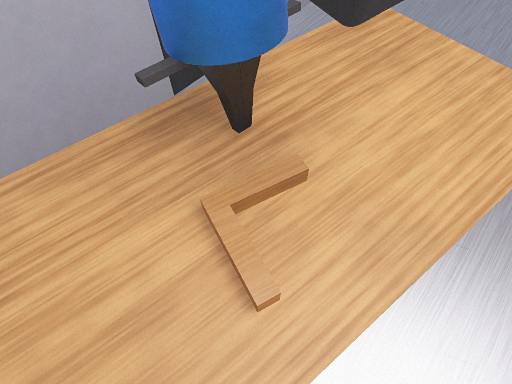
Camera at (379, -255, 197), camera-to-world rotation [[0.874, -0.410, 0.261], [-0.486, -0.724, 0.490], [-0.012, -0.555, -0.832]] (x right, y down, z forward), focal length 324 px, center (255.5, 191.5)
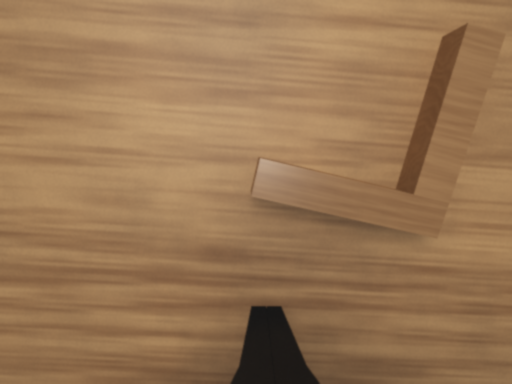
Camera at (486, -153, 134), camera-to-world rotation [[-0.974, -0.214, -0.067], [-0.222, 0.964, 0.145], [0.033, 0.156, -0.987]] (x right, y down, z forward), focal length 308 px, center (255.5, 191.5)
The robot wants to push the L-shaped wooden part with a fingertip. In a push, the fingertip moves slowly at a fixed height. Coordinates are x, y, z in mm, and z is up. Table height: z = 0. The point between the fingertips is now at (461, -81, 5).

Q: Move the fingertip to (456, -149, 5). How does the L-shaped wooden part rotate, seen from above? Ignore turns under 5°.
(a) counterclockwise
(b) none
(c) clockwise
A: c
